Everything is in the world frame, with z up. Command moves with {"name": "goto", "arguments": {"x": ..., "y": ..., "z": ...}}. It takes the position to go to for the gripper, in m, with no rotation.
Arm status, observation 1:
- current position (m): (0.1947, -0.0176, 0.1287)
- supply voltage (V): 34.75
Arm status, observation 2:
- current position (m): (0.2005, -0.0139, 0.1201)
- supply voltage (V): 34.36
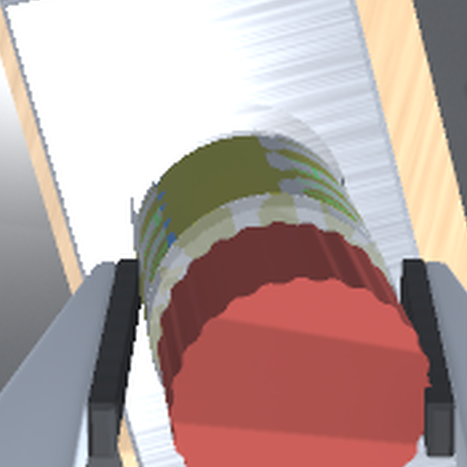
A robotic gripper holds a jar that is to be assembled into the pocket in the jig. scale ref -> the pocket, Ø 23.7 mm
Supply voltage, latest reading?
34.36 V
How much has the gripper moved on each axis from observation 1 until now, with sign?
(0.0058, 0.0037, -0.0086)
